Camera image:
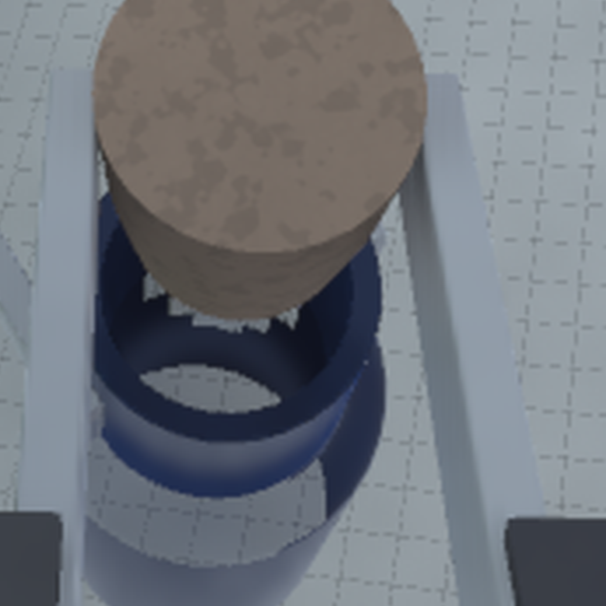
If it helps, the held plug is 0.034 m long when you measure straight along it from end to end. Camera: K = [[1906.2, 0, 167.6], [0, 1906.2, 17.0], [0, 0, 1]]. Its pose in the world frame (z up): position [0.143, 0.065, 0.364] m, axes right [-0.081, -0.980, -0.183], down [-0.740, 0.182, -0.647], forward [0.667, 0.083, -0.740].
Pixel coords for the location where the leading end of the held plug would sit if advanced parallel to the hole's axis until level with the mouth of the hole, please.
(232, 262)

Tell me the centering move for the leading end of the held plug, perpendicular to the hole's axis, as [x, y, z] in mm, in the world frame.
[-2.4, 1.0, -0.7]

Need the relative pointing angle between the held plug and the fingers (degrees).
59 deg

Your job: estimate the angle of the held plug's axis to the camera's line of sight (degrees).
18 deg

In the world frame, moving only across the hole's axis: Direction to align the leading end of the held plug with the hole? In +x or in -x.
-x

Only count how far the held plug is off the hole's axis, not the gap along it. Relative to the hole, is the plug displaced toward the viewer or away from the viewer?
Away from the viewer

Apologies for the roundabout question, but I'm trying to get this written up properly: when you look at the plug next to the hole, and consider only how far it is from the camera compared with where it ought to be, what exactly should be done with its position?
Move it closer to the camera

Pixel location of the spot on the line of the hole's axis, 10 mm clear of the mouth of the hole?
(230, 259)

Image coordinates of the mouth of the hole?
(226, 285)

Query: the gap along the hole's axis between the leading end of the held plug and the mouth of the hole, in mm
17.6 mm

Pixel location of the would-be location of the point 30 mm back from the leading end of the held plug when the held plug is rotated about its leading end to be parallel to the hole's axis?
(257, 105)

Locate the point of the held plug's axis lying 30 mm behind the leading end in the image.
(257, 105)

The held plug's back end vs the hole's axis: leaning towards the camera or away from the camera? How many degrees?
0 deg

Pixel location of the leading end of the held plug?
(240, 212)

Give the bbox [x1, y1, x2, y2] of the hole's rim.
[100, 166, 353, 411]

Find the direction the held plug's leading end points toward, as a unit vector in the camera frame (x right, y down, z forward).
[-0.02, 0.40, 0.92]

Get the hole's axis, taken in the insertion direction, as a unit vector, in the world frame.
[0.32, 0.16, -0.93]

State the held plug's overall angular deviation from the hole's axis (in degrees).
0 deg
